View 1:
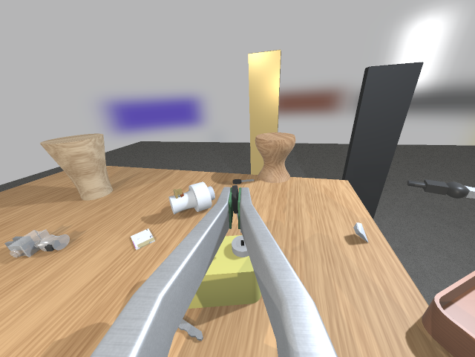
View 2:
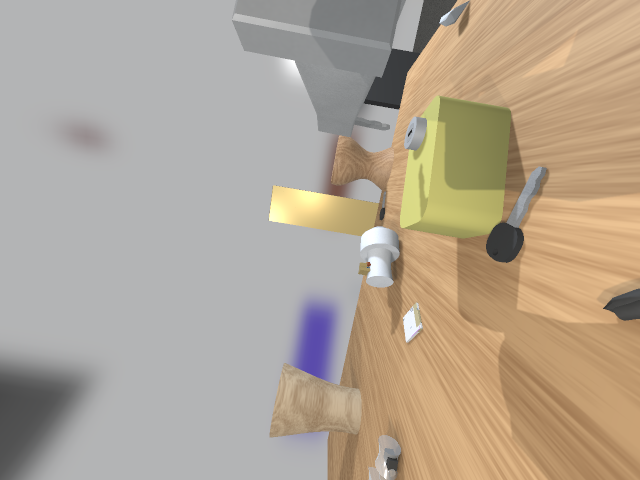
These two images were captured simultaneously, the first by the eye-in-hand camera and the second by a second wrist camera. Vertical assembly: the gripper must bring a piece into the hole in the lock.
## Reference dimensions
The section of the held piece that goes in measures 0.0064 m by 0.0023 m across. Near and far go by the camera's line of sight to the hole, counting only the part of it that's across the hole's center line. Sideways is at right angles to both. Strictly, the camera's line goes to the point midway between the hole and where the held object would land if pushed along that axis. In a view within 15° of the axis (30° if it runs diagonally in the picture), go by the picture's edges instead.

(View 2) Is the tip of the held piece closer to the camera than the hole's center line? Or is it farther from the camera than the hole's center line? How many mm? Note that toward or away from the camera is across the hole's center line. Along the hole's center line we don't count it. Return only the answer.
Closer, 1.5 mm
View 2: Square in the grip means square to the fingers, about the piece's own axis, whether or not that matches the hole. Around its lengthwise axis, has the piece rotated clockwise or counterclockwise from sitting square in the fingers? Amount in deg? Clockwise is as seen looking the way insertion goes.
Unclear from this view: probably between 35 degrees clockwise and 6 degrees counterclockwise. A closer look or another angle would help.
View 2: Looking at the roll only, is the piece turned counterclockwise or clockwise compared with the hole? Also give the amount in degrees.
Hard to tell from this view: probably between 31 degrees clockwise and 11 degrees counterclockwise. A closer look or another angle would help.
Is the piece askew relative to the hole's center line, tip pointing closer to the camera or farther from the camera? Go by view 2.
Farther
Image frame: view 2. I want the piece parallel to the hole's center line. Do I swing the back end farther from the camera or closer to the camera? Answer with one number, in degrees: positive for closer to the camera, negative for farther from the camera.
-12
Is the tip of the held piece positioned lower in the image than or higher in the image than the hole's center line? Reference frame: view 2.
Higher
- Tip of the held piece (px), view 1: (242, 231)
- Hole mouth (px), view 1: (242, 243)
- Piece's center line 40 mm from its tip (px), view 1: (235, 198)
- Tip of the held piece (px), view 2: (389, 127)
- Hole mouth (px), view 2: (410, 133)
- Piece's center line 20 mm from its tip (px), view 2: (361, 121)
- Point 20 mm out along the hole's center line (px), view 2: (381, 128)
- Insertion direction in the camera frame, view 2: [0.99, 0.17, 0.01]
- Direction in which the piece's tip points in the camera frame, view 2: [0.97, 0.09, 0.21]
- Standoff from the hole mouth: 14.9 mm
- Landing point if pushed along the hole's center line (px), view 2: (411, 131)
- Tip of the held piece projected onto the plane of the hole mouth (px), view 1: (242, 244)
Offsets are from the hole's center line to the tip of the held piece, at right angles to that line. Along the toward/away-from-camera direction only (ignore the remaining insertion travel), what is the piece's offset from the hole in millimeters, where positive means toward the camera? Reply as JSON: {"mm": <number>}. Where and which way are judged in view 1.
{"mm": 1.8}
